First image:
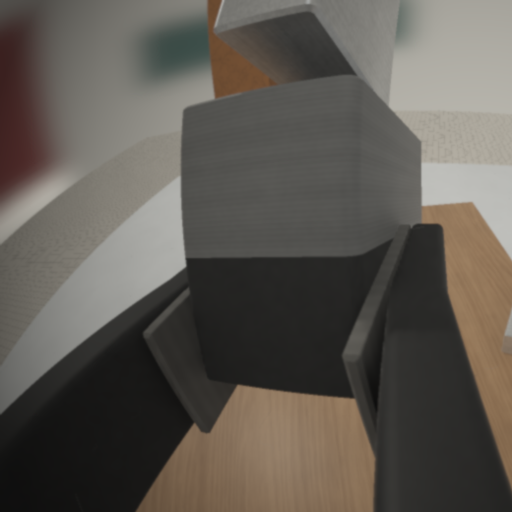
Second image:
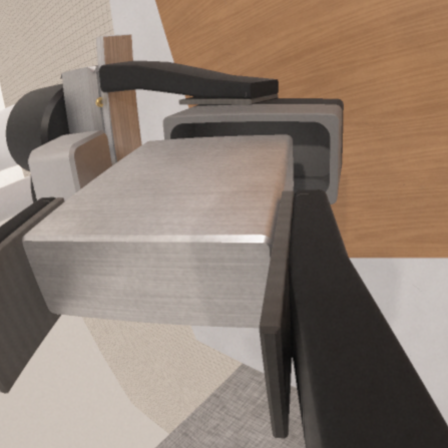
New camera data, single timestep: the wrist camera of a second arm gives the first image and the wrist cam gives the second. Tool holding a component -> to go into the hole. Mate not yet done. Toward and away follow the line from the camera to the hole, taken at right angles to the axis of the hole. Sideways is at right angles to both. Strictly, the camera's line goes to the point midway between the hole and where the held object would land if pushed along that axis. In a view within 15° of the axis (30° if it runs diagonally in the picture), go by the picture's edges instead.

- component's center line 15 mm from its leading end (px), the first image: (329, 13)
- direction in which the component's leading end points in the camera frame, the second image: [0.01, -0.47, 0.88]
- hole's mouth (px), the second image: (246, 159)
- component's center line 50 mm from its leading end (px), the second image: (156, 253)
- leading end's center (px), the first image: (318, 81)
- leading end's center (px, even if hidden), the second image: (217, 164)
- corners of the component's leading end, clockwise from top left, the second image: (147, 142), (290, 136), (291, 187), (154, 190)
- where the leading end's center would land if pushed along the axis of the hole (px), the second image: (225, 157)
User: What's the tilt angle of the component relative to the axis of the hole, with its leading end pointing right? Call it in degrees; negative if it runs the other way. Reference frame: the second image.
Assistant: -7
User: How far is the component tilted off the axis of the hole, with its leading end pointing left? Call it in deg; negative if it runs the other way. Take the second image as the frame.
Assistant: 7
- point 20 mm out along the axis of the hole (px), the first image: (337, 31)
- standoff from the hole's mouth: 7 mm
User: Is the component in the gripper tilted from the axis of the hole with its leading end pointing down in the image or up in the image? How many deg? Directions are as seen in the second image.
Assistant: up, 1 deg
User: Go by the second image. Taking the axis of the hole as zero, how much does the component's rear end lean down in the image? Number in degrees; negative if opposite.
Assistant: 1
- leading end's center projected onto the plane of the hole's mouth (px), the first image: (316, 118)
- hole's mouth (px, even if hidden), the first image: (331, 125)
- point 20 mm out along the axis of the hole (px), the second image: (225, 180)
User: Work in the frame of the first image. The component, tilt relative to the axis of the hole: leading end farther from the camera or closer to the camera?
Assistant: closer
